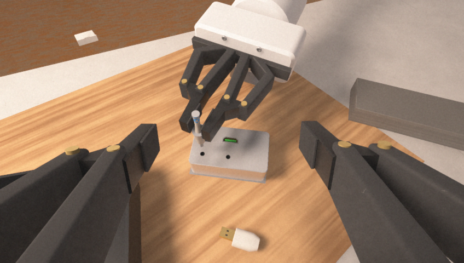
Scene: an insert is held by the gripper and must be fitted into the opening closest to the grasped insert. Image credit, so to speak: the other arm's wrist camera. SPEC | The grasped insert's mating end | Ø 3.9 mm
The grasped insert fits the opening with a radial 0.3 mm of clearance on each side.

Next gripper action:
Shift the insert 0.9 mm left and 1.8 mm closer to the camera. Then push it straight in.
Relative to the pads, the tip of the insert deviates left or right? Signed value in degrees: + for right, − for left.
0.0
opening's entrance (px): [202, 153]
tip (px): [201, 145]
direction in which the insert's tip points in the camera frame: [-0.02, 0.50, 0.87]
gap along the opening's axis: 14.4 mm
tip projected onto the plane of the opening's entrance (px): [203, 151]
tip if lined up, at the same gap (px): [201, 147]
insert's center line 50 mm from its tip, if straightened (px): [195, 114]
